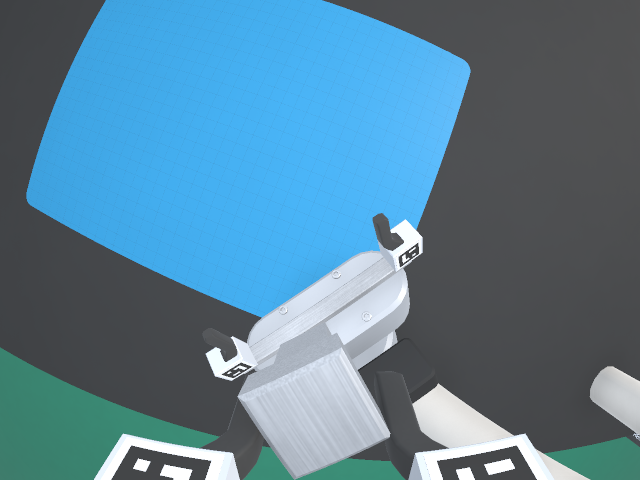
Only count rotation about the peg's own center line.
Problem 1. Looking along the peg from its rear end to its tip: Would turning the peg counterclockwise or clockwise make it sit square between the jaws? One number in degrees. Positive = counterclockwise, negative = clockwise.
-28
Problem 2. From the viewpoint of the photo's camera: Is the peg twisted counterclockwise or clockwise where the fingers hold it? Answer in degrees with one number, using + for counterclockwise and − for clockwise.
28
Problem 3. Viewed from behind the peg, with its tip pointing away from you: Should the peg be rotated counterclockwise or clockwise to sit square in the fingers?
Clockwise
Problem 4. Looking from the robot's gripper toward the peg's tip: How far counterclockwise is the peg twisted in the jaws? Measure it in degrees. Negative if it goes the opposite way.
28
